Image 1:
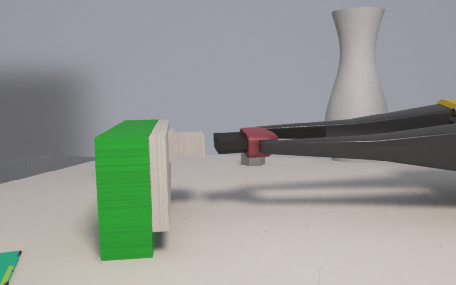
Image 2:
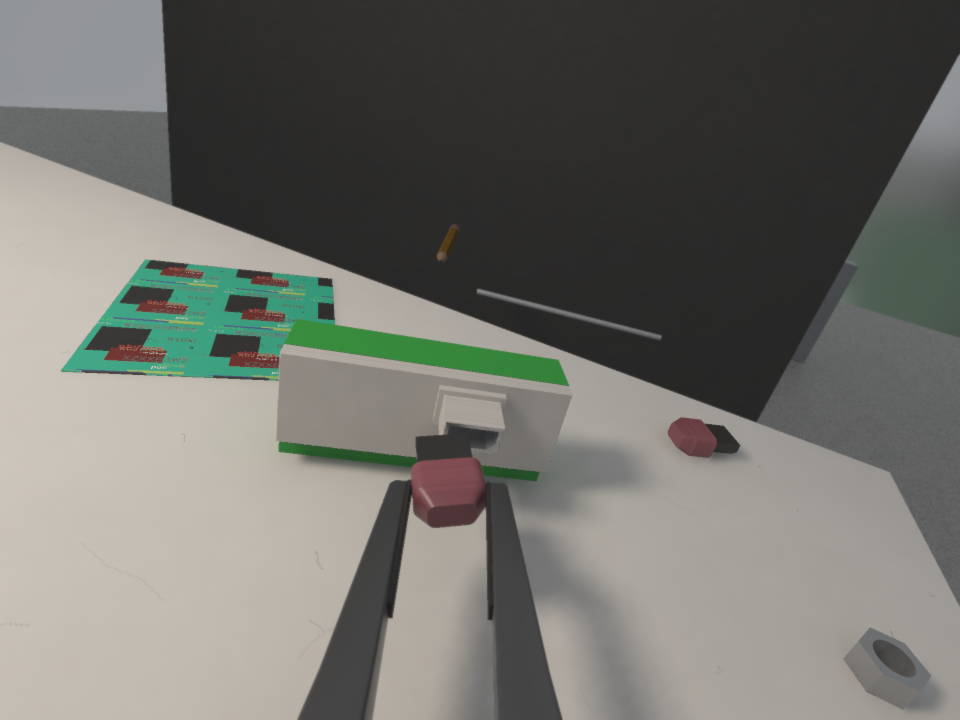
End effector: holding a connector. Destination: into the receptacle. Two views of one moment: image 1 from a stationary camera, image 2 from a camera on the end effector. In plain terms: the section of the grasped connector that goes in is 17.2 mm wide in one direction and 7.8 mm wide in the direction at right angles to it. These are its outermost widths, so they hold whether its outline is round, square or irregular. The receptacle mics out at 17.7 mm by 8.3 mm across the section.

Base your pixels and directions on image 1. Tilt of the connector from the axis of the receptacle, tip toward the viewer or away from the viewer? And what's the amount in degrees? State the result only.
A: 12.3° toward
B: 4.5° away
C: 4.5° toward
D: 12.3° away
C
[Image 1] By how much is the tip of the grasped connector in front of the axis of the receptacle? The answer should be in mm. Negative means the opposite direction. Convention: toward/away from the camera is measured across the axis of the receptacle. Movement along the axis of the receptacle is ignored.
11.0
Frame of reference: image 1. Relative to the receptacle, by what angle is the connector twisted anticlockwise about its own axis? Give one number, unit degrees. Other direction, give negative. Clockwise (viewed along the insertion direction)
10.0
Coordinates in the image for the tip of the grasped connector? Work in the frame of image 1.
(216, 144)
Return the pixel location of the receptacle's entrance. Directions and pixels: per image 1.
(203, 143)
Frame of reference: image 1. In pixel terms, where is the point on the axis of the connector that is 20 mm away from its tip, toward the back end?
(252, 142)
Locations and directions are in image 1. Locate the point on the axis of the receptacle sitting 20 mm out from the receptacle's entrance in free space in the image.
(238, 142)
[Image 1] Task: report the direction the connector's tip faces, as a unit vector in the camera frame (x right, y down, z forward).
[-0.98, 0.05, -0.19]
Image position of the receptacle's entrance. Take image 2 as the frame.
(471, 438)
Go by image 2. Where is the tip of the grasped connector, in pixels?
(441, 443)
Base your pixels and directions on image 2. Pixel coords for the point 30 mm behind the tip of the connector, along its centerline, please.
(451, 508)
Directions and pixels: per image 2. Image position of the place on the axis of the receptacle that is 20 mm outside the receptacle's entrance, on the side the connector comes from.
(475, 477)
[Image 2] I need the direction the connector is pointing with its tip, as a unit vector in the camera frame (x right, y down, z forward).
[-0.16, -0.48, 0.86]
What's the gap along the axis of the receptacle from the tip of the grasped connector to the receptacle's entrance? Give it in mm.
6.1 mm
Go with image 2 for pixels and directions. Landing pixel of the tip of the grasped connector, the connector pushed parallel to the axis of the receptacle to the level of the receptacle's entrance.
(441, 432)
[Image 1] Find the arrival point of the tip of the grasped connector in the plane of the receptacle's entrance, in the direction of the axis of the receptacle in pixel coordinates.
(204, 144)
